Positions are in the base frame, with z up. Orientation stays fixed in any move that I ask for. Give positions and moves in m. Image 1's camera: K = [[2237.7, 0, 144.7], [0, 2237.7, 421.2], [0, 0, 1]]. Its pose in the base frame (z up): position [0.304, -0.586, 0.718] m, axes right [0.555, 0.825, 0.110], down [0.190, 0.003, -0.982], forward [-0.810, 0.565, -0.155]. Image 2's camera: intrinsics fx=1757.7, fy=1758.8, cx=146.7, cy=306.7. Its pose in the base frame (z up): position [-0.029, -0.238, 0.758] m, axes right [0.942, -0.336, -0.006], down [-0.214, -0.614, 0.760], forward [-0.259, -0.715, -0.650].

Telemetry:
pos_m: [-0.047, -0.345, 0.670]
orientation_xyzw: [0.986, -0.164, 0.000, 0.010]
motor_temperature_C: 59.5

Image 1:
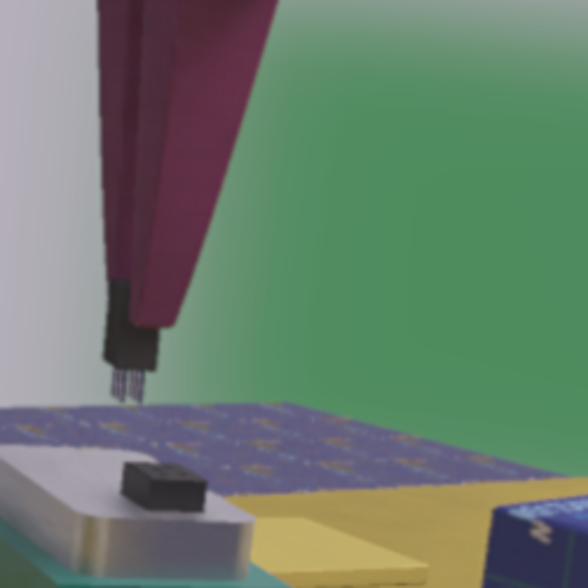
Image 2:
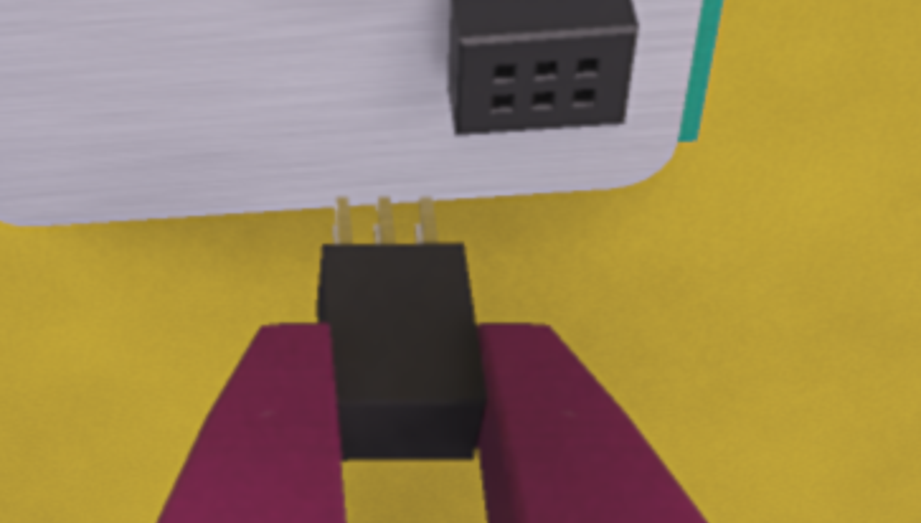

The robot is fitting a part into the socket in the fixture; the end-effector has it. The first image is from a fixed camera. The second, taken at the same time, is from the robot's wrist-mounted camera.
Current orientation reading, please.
[0.986, -0.164, 0.000, 0.010]

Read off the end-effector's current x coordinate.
-0.047 m
